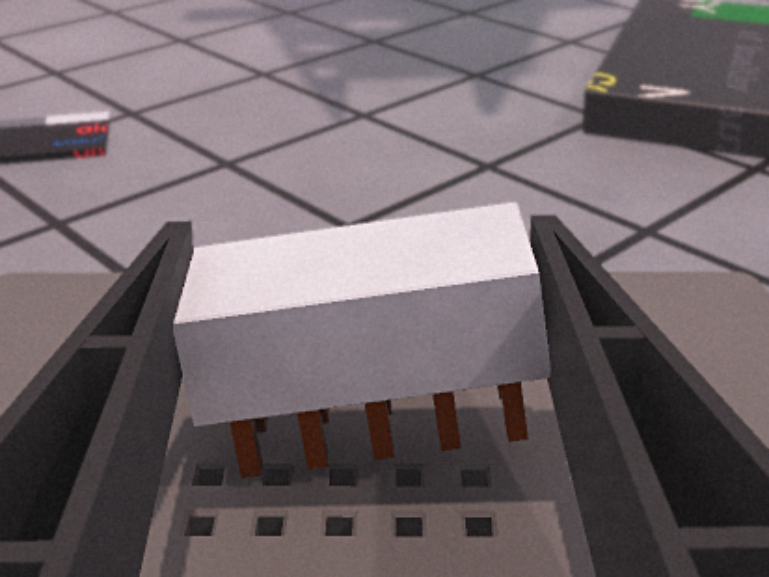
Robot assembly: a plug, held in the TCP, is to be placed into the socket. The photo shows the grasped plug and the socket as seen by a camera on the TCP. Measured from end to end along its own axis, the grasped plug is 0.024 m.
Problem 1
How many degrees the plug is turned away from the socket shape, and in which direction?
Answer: 2° counterclockwise
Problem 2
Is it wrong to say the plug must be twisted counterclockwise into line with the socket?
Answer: Yes
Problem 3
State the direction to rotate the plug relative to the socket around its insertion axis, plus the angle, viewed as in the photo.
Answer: clockwise, 2°
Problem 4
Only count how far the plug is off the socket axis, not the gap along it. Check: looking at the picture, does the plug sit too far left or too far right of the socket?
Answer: Too far right
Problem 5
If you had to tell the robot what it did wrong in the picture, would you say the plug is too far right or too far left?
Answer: I'd say it's too far right.
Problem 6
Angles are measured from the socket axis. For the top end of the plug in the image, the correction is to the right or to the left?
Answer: right
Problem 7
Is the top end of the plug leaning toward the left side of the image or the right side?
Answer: Left side
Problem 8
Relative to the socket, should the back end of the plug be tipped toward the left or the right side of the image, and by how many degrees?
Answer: Toward the right side, 8 degrees
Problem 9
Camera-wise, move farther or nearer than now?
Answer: Nearer
